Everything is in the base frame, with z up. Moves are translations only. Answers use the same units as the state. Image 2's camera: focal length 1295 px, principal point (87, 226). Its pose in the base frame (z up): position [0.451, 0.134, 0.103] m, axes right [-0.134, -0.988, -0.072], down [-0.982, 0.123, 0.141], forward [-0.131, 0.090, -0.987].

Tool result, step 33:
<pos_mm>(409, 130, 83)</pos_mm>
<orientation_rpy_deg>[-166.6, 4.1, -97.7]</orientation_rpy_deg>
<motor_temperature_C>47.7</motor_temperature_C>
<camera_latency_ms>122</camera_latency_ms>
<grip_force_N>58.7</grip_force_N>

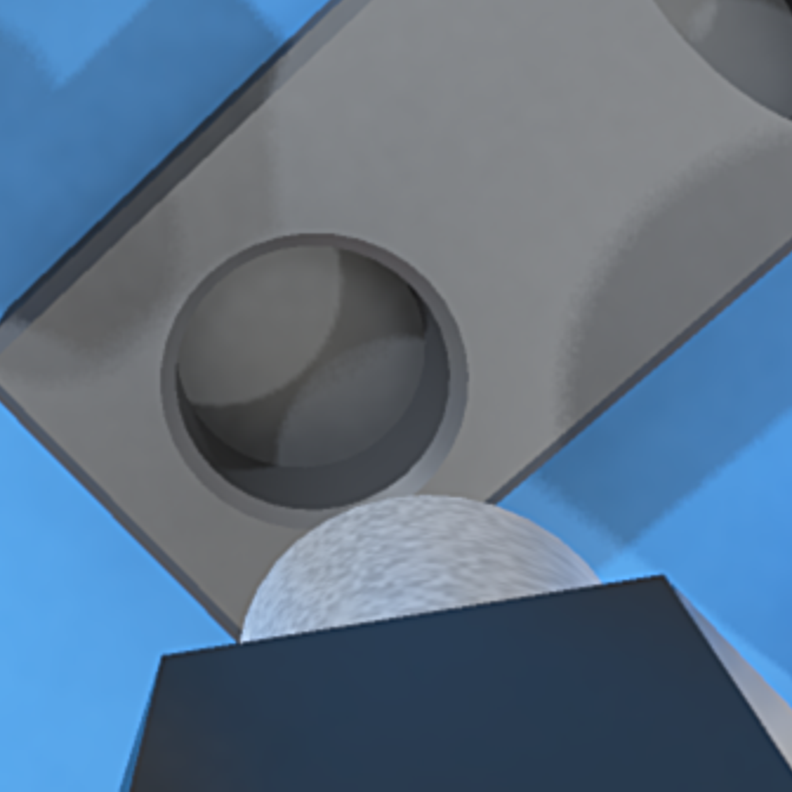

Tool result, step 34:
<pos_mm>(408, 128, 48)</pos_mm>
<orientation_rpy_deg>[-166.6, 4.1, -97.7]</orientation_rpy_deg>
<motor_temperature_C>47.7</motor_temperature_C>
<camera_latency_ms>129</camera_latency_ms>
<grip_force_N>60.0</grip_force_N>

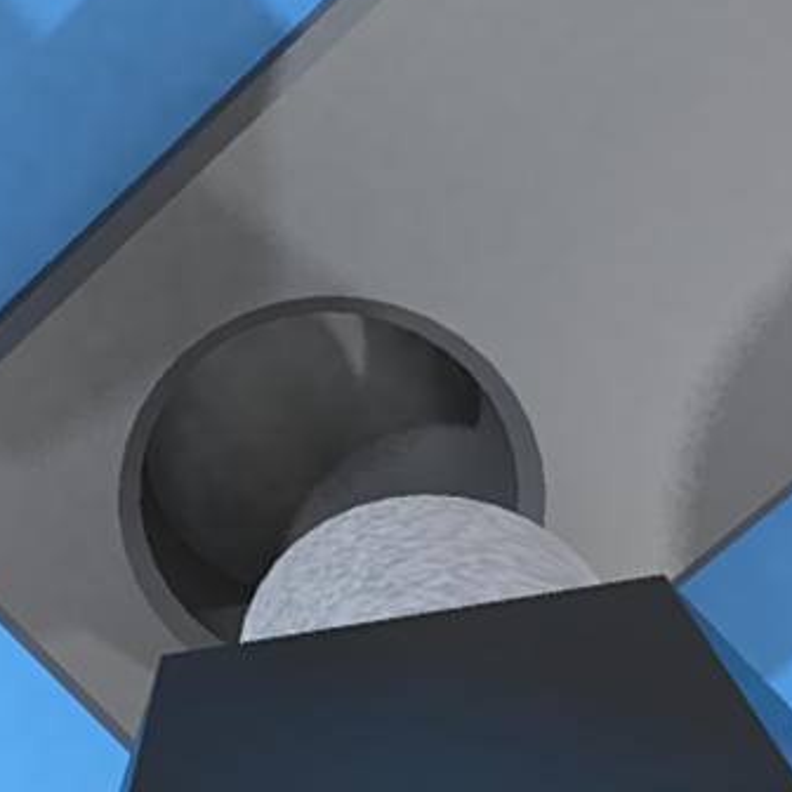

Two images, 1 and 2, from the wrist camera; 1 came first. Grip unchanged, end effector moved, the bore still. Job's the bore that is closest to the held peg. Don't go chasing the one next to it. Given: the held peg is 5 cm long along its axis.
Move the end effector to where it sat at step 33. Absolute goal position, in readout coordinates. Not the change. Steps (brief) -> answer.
Now at (408, 128, 48)
Move by (1, 2, 35)
x: 408 + 1 = 409
y: 128 + 2 = 130
z: 48 + 35 = 83
Final answer: (409, 130, 83)
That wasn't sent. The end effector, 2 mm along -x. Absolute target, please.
(406, 128, 48)
